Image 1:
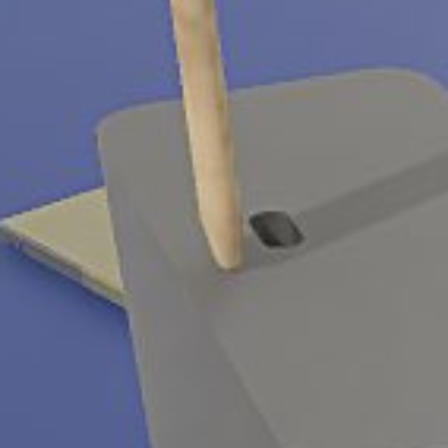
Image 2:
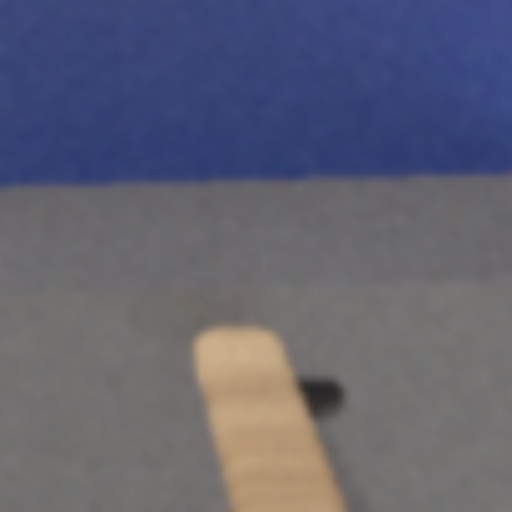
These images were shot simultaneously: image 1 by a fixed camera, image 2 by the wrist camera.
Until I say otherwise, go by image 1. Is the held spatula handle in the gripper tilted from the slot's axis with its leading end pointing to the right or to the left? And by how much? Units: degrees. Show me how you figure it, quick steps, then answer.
Leading end at [227, 260]
20 mm back along its center line: [200, 65]
If it were straight, that would be at [199, 71]
The difference has a component of 1.8 px to the right
At about 10.41 px/mm, that's 1.8 / 10.41 = 0.2 mm
Its tail end leans asin(0.2 / 20) = 1° that way, so its leading end points to the left
Answer: left, 1°
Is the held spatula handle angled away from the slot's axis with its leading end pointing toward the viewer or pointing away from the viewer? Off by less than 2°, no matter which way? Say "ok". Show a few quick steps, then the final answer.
If it were straight, the held spatula handle would be seen about 66° from end-on
It's seen about 72° from end-on
Its tail end leans 72 - 66 = 6° away from the viewer, so its leading end points toward the viewer
Answer: toward
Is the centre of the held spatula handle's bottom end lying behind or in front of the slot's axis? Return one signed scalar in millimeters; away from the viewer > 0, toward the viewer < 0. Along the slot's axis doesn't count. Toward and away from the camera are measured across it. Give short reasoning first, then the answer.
Image 1: leading end at [227, 260], slot at [276, 229]
Image 2: leading end at [233, 337], slot at [297, 399]
Let g be the gap along the axis, d the offset away from image 1's camera, and s the offset to the right in image 1
s ≈ -5.4 mm
In image 1 it looks -2.7 mm out along the axis: 0.92 g + 0.39 d + 0.01 s = -2.7
In image 2 it looks -6.1 mm across the axis (right is positive): 0.97 d - 0.25 s = -6.1
Solving: g = 0.4 mm, d = -7.7 mm
Answer: -7.7
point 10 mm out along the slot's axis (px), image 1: [264, 139]
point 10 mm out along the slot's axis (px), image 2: [299, 426]
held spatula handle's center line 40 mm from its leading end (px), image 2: [272, 459]
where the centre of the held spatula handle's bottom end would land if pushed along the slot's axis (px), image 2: [233, 336]
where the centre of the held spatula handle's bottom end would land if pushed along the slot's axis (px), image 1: [227, 264]
